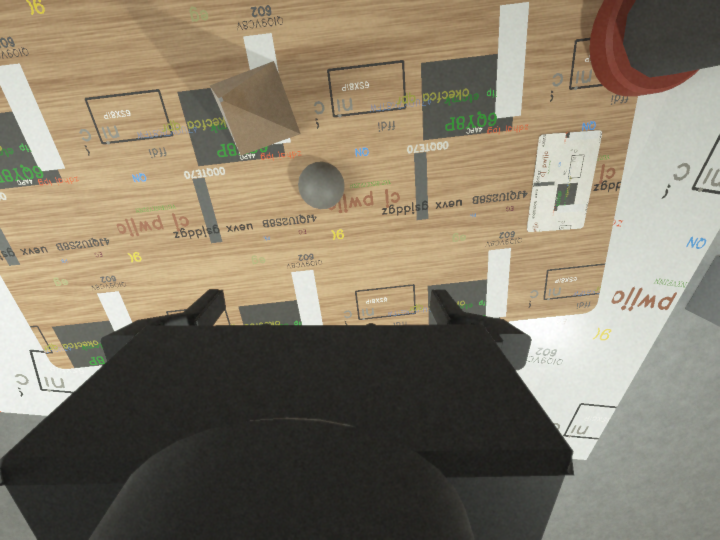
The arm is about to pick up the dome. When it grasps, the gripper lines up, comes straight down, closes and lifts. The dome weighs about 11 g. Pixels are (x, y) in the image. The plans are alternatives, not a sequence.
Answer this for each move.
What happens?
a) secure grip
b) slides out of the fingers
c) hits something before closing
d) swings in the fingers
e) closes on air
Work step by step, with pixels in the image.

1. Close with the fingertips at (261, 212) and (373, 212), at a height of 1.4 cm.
Way in: clear.
Between the pads: nothing. They close 0.1 cm to the side of it.
Answer: e

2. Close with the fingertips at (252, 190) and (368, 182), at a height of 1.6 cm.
Way in: clear.
The fingers overlap it by 0.4 cm from their tips.
They meet a corner or a slope.
That's too steep for friction to hold.
Answer: b
